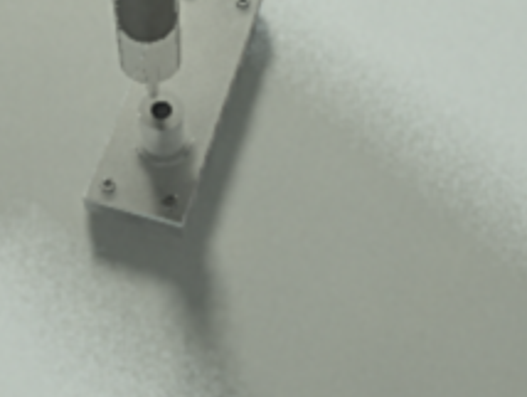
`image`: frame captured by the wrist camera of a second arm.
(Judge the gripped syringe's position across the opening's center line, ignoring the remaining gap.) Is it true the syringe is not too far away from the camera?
No

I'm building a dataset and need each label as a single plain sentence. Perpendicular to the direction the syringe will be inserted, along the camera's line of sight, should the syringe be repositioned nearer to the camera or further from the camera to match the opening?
It should be repositioned nearer to the camera.

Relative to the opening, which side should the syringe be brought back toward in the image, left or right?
Right
